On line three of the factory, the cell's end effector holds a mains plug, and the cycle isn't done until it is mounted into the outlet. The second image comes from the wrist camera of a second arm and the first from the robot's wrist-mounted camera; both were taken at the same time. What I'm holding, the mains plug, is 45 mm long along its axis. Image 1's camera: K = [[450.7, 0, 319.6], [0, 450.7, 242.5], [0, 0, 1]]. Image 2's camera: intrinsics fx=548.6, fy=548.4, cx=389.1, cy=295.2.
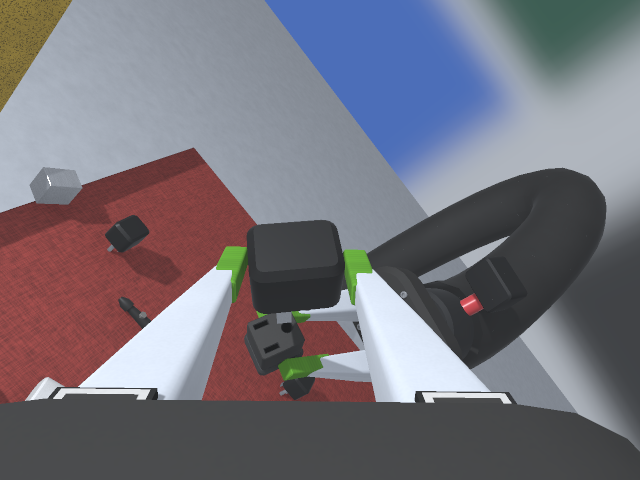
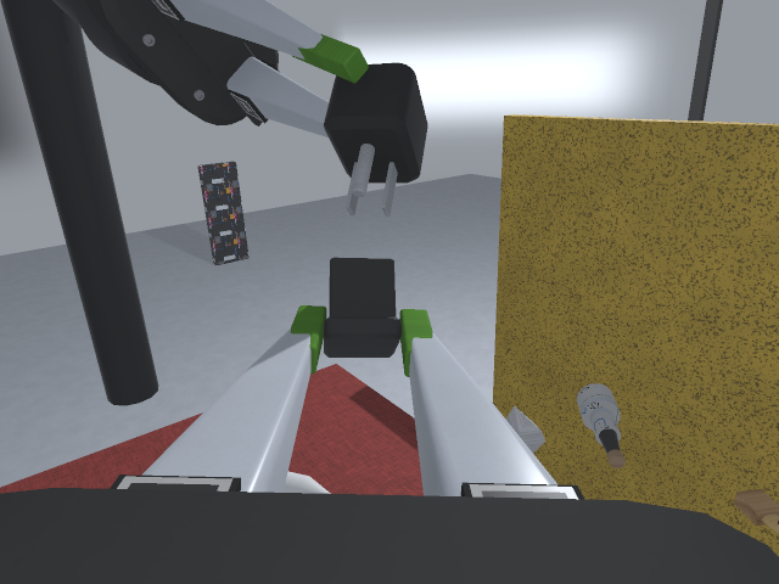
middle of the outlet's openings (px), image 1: (276, 331)
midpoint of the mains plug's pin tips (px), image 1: (294, 308)
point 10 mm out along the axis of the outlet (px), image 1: (277, 324)
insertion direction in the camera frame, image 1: [-0.14, 0.50, 0.86]
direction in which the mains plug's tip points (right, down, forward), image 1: [-0.05, 0.63, 0.77]
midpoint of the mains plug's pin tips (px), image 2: (363, 203)
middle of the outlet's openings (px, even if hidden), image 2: (360, 271)
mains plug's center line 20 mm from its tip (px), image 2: (373, 154)
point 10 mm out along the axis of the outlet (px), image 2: (360, 244)
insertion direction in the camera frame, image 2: [0.03, 0.94, -0.35]
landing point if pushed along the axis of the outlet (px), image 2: (364, 262)
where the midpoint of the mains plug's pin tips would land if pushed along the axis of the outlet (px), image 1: (290, 324)
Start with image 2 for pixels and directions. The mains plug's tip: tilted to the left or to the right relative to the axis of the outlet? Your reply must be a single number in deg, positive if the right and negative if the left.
-11
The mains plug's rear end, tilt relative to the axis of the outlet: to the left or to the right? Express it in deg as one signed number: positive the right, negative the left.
+11
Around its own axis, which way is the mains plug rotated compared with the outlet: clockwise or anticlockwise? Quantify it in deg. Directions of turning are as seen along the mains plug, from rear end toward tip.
clockwise, 20°
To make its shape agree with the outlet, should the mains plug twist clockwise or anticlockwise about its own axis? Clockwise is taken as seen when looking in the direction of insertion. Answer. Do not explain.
anticlockwise
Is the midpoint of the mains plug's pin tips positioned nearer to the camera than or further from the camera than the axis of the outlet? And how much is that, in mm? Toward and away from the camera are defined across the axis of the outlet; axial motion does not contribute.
nearer, 8 mm
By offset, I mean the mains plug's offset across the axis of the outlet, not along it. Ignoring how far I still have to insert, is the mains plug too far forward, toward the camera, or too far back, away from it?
It's too far forward.
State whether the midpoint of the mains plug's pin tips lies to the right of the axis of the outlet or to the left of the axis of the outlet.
right
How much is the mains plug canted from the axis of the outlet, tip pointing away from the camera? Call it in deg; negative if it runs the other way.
-1
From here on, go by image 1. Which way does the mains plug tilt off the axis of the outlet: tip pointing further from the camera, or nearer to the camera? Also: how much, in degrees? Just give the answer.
nearer, 8°
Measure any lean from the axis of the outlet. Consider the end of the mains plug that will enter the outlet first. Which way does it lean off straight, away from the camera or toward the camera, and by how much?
Toward the camera, 8°
